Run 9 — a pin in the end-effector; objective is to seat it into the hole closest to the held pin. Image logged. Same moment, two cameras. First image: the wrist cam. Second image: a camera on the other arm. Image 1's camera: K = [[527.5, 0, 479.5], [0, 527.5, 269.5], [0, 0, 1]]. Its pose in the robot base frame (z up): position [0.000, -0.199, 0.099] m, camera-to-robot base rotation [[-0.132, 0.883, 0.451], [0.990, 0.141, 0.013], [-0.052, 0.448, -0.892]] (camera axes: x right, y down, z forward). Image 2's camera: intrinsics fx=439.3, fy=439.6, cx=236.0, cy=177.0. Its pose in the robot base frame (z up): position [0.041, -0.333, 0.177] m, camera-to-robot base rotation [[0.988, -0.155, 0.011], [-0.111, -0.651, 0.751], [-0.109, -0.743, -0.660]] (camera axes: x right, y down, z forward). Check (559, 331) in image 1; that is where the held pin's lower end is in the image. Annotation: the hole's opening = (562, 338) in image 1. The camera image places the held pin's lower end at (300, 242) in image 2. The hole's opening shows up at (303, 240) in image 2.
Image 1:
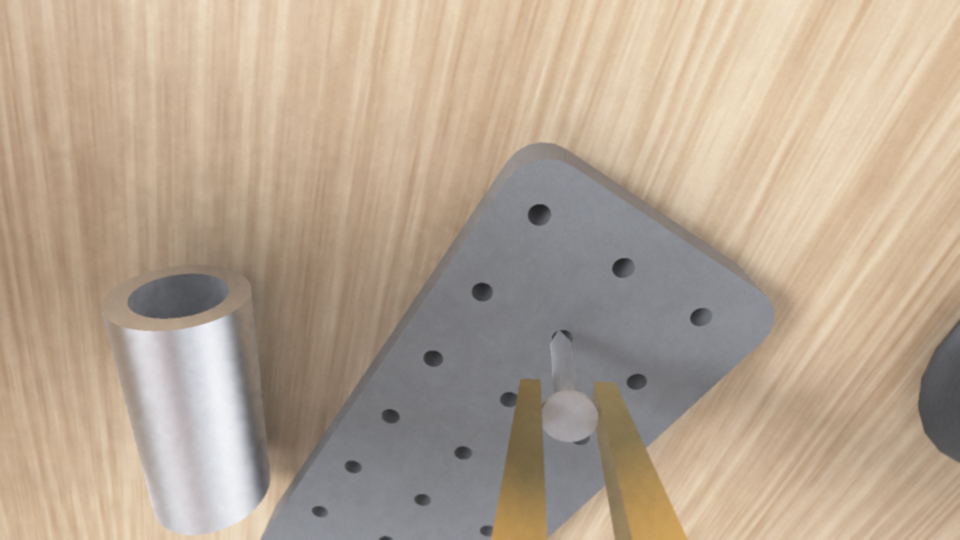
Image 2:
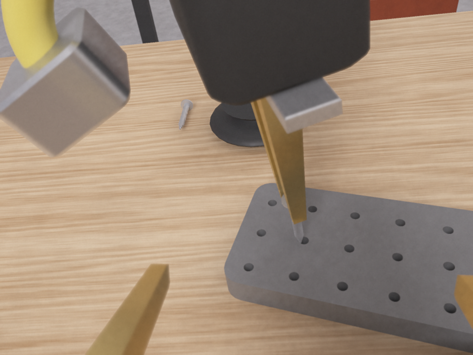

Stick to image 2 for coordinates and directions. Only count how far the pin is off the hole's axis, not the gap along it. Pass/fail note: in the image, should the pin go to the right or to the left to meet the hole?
To the right
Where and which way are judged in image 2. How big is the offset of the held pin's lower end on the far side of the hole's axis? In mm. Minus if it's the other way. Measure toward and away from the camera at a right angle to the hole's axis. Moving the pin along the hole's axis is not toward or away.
-1.7
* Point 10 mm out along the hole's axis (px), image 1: (565, 361)
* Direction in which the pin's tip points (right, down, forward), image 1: [0.09, -0.34, 0.94]
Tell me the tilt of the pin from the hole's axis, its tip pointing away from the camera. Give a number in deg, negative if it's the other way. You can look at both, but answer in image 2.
4
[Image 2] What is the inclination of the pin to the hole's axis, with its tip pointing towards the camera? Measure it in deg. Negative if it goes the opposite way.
-4
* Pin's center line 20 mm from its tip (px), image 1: (563, 370)
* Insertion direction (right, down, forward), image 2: [0.11, 0.74, 0.66]
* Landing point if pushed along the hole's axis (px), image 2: (300, 242)
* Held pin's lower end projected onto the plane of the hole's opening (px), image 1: (559, 331)
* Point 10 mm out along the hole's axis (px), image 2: (303, 228)
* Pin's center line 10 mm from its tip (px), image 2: (298, 232)
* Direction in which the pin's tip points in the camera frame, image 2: [0.21, 0.69, 0.70]
